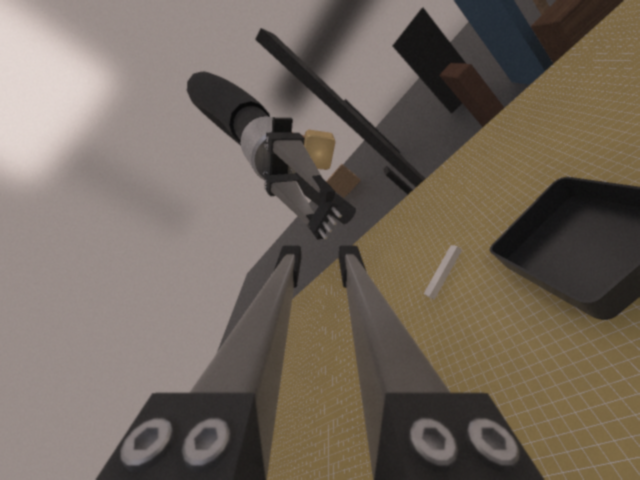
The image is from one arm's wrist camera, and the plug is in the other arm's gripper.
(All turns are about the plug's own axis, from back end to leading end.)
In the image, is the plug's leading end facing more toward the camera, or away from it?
Toward
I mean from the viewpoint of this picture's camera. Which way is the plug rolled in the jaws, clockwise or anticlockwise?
Clockwise
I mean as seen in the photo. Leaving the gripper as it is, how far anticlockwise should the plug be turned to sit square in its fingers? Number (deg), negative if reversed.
23
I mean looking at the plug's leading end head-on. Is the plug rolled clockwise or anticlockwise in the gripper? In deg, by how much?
23° clockwise
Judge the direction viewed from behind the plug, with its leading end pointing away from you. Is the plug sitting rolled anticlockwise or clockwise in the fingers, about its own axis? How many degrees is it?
23° anticlockwise
